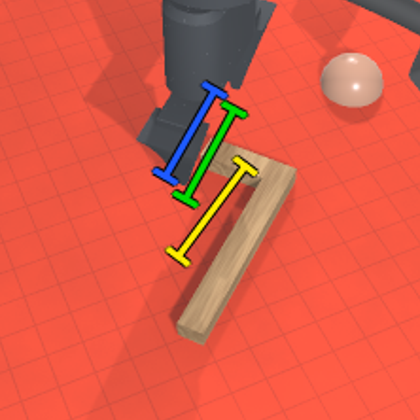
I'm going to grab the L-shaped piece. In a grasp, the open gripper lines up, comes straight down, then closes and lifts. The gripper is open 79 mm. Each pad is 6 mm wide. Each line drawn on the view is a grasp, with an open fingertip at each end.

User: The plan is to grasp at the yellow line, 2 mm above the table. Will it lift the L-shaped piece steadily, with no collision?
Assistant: No
